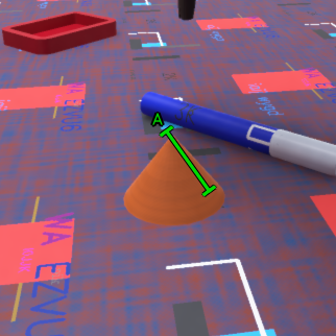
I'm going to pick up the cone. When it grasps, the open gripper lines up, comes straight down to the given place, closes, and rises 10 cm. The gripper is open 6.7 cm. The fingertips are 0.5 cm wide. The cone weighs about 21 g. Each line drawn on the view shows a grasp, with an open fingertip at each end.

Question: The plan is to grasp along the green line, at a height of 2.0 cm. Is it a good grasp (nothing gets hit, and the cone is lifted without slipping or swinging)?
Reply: No.
